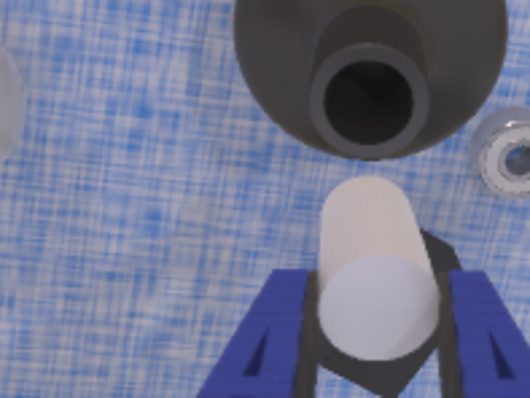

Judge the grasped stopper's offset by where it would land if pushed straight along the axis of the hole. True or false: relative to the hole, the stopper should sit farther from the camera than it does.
False
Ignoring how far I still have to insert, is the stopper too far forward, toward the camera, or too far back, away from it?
It's too far back.
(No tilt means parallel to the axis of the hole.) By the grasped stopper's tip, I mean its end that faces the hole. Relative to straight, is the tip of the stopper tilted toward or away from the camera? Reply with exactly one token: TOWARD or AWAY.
TOWARD
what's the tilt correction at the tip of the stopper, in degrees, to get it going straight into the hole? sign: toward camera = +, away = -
-3°
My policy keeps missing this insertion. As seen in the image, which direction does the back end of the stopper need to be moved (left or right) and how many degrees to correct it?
Left, 5 degrees
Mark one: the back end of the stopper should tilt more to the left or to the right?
left
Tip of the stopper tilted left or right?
Left
